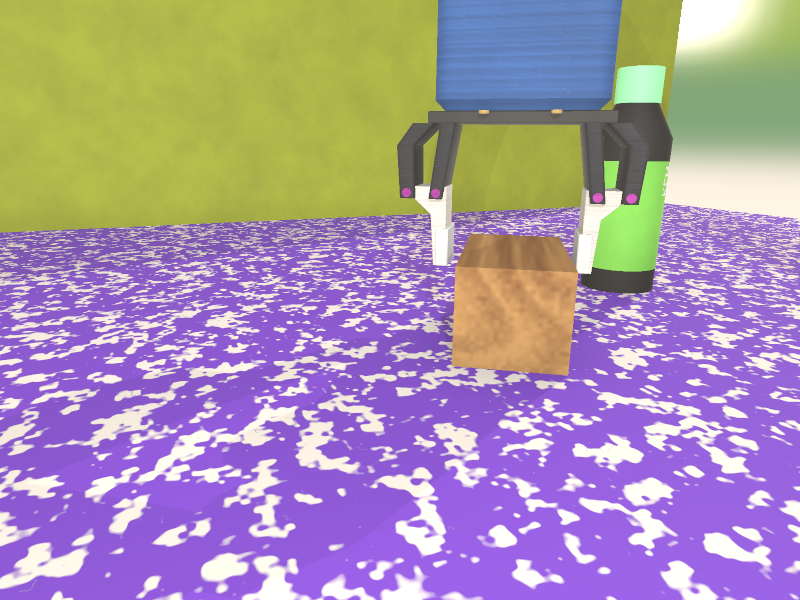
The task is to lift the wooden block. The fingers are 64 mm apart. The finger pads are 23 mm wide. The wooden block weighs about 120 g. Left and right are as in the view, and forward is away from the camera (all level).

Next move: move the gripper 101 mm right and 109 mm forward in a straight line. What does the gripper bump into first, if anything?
The wooden block
